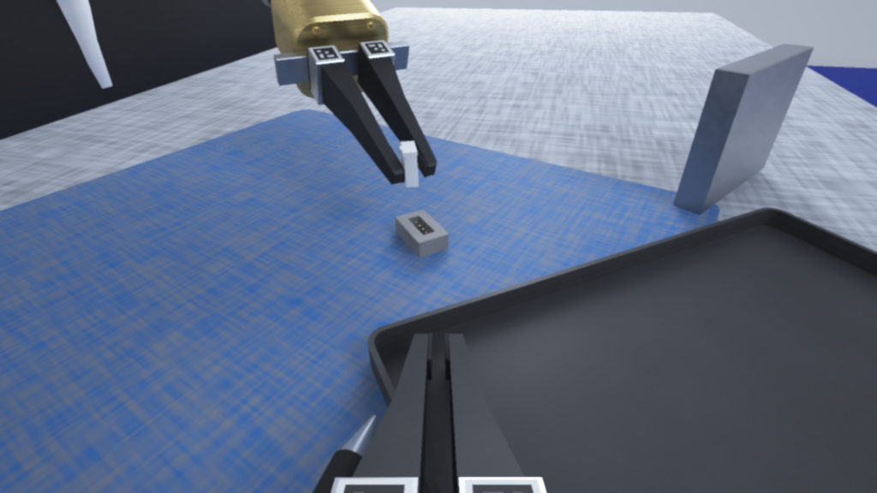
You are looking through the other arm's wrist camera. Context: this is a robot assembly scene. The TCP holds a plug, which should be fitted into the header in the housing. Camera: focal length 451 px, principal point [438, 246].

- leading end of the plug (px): [411, 181]
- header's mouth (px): [421, 225]
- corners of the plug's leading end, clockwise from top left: [403, 175], [415, 174], [418, 186], [406, 188]
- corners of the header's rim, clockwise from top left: [407, 218], [419, 215], [435, 231], [423, 235]
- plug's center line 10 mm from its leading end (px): [409, 163]
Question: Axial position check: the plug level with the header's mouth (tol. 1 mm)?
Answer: no
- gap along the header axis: 27.0 mm
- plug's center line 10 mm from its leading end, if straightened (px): [410, 163]
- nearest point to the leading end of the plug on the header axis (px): [419, 181]
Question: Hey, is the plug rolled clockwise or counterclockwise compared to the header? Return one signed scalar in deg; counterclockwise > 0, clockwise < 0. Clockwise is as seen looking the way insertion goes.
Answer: -21
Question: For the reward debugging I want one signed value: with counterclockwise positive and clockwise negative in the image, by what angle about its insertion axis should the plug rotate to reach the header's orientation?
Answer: 21°
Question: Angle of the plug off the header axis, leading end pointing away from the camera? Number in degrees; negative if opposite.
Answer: -6
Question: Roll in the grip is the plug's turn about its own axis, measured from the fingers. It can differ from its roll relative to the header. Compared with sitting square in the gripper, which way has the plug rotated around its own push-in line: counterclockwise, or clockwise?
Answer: It has rotated clockwise, by 21 degrees.
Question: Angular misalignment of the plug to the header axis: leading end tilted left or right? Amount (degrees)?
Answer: right, 1°
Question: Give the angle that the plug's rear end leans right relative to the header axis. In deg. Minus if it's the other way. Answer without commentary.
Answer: -1
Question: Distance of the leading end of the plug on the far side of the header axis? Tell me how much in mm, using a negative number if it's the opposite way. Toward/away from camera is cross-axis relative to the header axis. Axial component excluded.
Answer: 1.3
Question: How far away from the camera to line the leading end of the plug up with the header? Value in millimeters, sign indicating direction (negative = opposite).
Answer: -1.3
